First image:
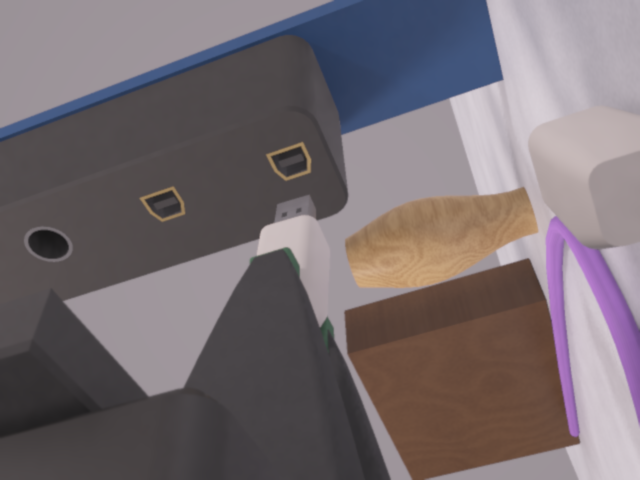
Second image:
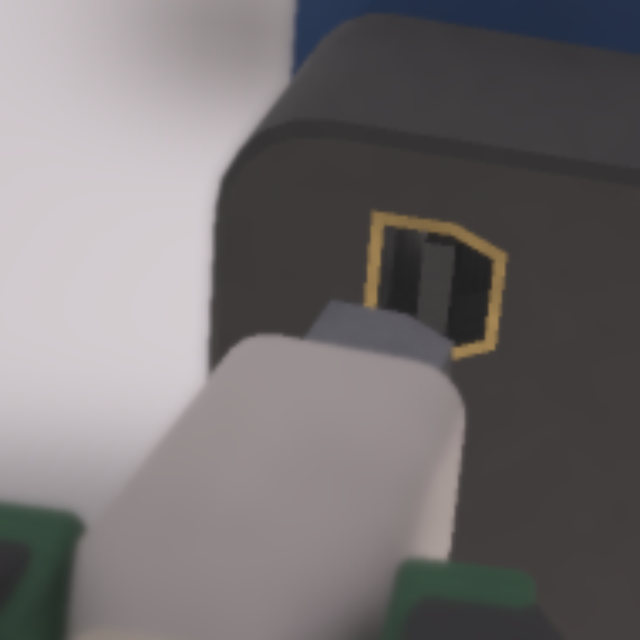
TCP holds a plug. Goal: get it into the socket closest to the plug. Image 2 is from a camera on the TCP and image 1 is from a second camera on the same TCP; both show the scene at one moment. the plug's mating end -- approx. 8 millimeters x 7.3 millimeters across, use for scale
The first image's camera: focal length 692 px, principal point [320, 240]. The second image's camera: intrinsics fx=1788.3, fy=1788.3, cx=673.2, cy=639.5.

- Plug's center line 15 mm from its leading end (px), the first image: [294, 249]
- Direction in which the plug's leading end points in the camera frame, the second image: [0.08, -0.50, 0.86]
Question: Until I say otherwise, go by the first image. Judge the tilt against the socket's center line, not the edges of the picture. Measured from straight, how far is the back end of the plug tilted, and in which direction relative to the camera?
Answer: 5°, toward the camera
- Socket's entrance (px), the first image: [291, 162]
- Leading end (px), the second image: [389, 373]
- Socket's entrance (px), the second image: [434, 292]
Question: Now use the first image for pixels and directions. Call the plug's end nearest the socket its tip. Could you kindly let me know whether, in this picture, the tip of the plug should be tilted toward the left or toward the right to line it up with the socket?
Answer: The tip should be tilted toward the left.
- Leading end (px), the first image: [299, 211]
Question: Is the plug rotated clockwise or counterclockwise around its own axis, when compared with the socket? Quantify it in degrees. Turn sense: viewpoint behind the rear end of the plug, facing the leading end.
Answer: 0°
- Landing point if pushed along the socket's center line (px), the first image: [297, 157]
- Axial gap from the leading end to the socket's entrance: 22.4 mm
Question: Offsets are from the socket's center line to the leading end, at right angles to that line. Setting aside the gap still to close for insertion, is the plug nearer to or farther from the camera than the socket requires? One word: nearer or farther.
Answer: nearer
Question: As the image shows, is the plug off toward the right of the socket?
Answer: Yes
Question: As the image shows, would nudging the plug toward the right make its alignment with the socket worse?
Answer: Yes
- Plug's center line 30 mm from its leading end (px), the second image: [243, 628]
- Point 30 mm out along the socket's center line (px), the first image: [292, 237]
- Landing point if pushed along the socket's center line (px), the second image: [424, 261]
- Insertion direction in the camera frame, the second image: [-0.03, -0.48, 0.88]
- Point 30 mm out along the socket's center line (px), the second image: [386, 459]
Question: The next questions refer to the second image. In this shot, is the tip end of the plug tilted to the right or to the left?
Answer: It's tilted to the right.
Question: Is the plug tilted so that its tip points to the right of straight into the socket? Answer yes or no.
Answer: yes
